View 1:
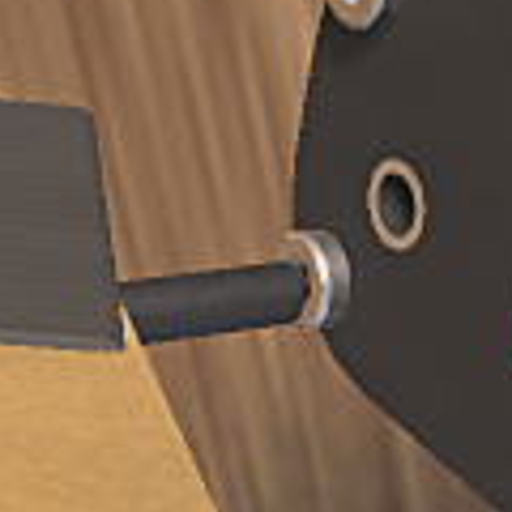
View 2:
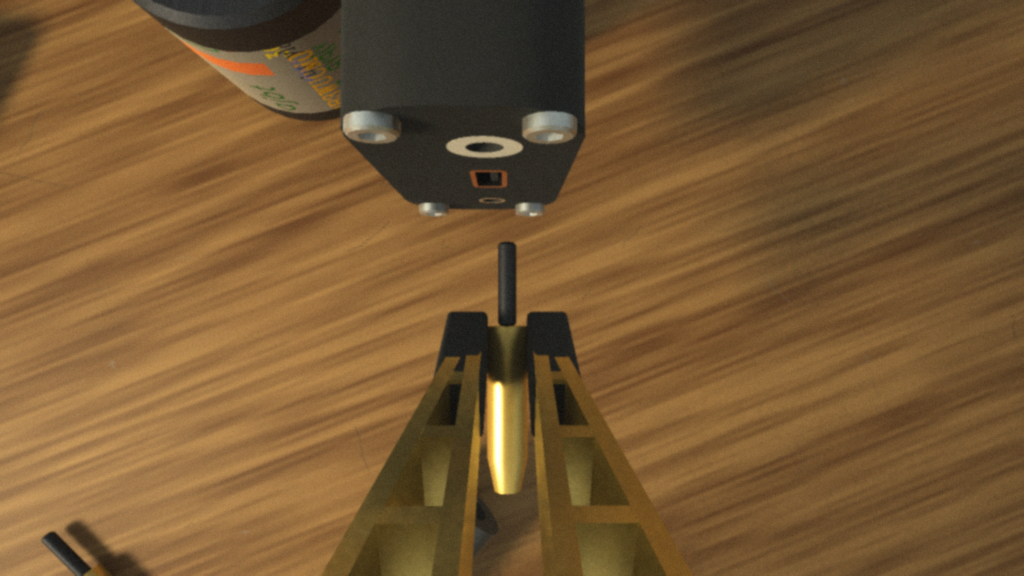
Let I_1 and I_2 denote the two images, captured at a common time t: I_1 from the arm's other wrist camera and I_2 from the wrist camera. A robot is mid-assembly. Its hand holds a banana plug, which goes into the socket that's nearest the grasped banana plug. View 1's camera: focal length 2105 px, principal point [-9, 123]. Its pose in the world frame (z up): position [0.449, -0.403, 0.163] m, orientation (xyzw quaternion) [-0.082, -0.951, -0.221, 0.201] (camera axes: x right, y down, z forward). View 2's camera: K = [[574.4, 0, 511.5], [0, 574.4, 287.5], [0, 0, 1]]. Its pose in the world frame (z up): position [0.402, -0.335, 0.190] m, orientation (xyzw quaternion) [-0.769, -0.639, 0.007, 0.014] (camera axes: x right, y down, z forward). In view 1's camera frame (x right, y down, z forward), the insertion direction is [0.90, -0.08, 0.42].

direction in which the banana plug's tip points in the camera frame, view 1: [0.90, -0.08, 0.42]
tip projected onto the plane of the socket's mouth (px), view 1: [420, 274]
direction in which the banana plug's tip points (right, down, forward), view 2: [0.00, -1.00, 0.03]
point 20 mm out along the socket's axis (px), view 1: [130, 235]
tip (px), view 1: [293, 291]
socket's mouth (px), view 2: [492, 200]
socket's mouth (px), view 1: [396, 204]
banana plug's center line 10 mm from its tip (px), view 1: [155, 310]
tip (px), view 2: [507, 242]
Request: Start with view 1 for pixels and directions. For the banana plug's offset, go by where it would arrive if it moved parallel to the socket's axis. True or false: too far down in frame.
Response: True
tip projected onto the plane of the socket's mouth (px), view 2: [507, 197]
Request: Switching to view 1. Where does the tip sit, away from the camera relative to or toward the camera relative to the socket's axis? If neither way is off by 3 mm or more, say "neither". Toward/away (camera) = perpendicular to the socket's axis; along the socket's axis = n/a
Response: neither
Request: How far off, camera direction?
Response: 1.6 mm too close to the camera.
